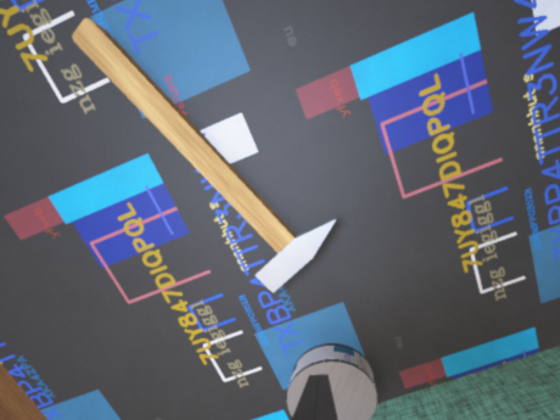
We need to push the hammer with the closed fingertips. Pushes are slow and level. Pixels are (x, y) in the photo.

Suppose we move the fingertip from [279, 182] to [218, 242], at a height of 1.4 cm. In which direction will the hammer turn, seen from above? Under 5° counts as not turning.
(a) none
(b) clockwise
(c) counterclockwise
c
